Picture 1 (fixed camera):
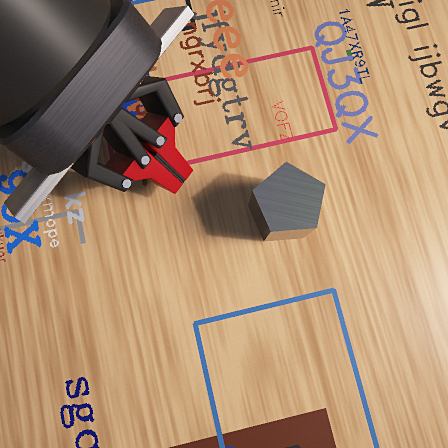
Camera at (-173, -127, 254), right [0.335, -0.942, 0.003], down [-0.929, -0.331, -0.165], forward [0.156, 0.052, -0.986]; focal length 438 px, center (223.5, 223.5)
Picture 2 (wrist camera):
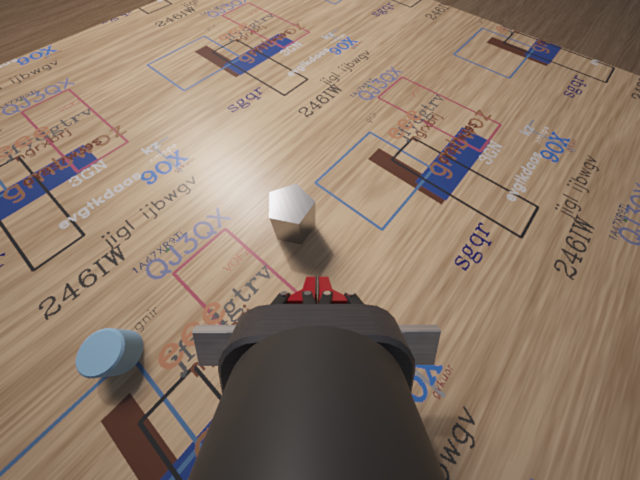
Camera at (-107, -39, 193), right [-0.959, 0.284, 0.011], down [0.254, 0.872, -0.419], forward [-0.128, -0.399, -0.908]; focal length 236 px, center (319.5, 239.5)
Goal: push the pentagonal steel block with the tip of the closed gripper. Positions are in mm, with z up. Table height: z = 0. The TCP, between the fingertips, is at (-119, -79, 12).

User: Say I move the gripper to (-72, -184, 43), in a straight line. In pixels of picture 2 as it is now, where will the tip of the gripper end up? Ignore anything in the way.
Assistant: (224, 171)

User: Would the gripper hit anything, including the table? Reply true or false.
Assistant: true

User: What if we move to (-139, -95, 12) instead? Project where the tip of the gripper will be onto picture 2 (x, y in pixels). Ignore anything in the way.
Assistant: (335, 263)

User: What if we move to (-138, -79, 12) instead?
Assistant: (340, 283)

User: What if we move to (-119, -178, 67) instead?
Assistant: (278, 141)
